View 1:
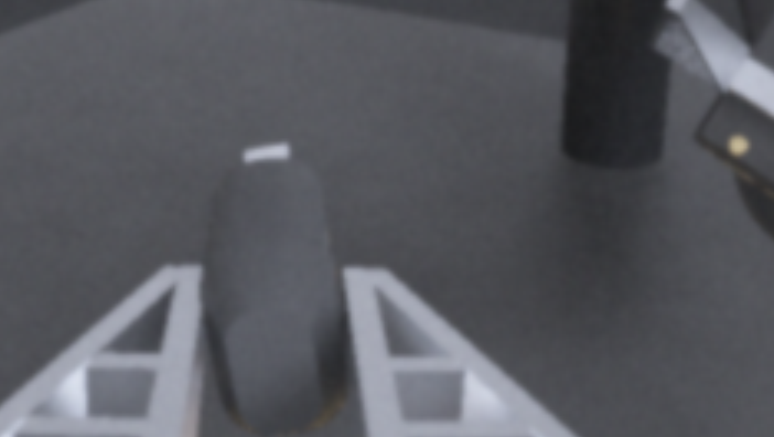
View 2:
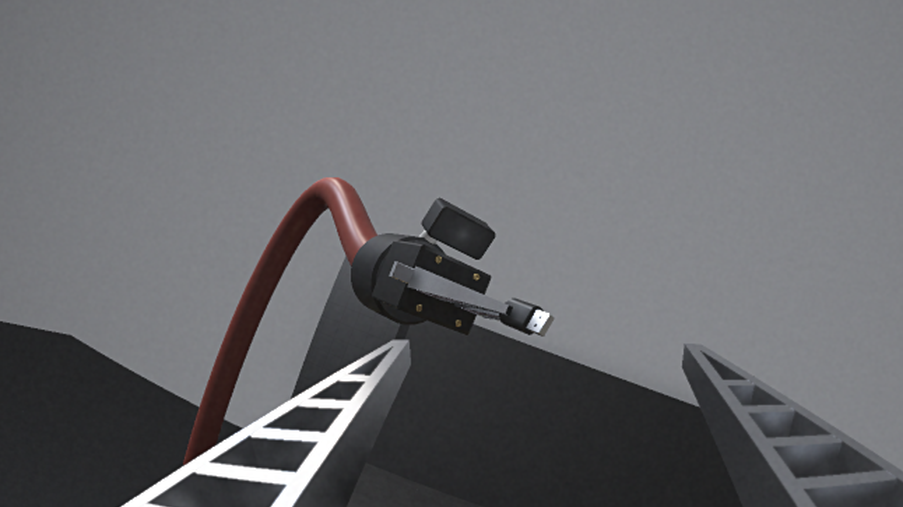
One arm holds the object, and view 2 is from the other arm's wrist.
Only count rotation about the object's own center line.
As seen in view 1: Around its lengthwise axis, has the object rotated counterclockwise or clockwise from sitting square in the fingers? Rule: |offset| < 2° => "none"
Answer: Counterclockwise
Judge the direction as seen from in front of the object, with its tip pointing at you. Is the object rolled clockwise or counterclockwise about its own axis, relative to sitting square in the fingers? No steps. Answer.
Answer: Clockwise
